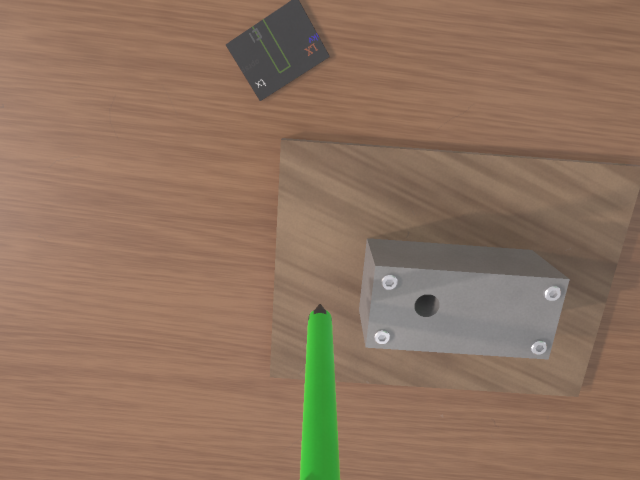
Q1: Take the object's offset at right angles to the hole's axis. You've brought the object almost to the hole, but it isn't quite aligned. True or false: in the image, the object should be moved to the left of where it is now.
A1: False

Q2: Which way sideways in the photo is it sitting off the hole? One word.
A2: left

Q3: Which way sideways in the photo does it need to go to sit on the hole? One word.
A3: right

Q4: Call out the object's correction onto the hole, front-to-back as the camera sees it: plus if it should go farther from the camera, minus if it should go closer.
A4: +10.7 mm
